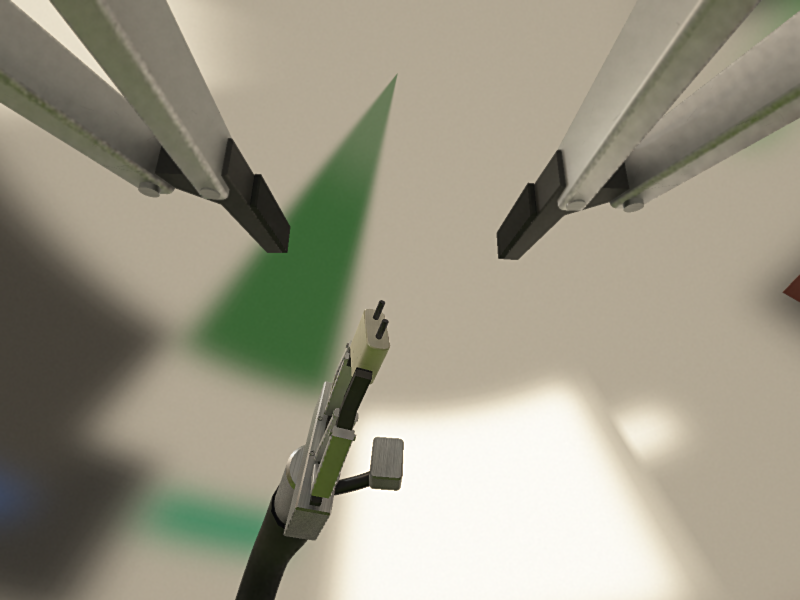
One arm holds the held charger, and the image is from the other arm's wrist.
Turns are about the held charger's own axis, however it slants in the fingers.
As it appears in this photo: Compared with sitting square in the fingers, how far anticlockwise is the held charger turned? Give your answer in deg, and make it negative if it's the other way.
9.5
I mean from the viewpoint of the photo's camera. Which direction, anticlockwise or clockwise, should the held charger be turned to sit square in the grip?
Clockwise
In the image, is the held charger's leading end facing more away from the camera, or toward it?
Toward
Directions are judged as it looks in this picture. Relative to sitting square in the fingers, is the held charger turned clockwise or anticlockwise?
Anticlockwise
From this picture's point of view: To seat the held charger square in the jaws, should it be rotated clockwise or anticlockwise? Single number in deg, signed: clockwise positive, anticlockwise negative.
9.5
